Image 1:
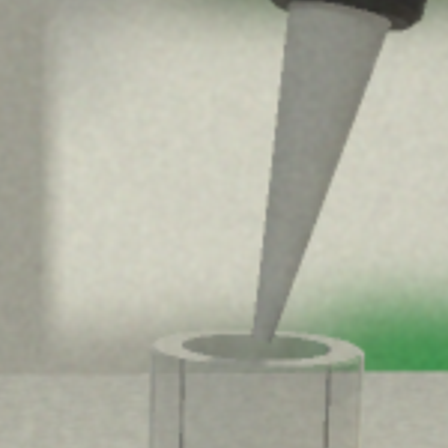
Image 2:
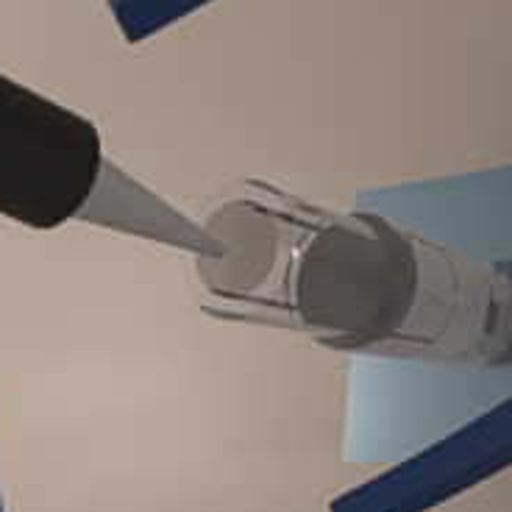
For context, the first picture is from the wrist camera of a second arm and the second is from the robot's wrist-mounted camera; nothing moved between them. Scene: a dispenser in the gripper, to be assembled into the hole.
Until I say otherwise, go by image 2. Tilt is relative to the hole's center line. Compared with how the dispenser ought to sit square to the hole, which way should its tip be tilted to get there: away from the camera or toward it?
Away from the camera

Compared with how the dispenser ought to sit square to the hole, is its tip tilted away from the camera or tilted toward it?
Toward it

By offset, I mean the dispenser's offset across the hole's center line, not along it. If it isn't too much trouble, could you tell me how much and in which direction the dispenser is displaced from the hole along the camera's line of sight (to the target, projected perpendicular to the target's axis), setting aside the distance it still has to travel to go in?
2 mm away from the camera

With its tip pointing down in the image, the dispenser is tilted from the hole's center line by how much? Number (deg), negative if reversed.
6.8

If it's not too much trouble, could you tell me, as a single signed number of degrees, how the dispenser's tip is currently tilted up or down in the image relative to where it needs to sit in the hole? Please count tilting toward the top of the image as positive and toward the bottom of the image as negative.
-6.8°

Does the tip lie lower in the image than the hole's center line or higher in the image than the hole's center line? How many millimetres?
Lower, 1 mm
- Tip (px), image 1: (261, 339)
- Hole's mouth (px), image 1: (255, 346)
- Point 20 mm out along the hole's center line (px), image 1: (261, 149)
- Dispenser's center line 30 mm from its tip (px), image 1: (330, 53)
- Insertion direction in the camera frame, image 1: [-0.01, 0.99, 0.13]
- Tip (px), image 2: (222, 252)
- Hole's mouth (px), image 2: (235, 248)
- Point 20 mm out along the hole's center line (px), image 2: (160, 227)
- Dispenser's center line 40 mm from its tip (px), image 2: (30, 159)
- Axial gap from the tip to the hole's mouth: 0 mm
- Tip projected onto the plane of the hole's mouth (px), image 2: (223, 252)
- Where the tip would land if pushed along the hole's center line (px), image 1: (261, 342)
